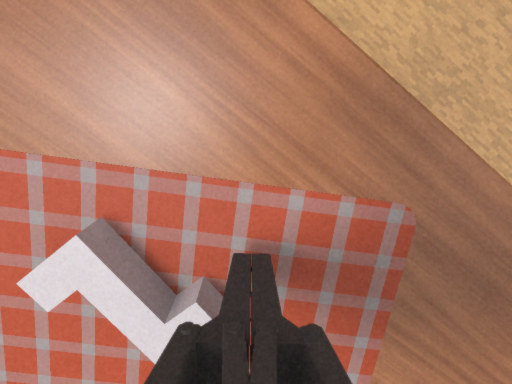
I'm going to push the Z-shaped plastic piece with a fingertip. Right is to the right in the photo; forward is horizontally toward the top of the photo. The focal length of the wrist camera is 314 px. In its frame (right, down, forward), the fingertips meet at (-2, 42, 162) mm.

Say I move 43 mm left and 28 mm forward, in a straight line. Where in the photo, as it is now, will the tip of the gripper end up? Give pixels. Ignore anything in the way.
(162, 223)

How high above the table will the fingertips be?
18 mm

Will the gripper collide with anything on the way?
No

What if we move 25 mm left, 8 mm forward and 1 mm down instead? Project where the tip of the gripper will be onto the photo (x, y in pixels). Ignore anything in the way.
(203, 259)

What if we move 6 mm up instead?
(251, 280)
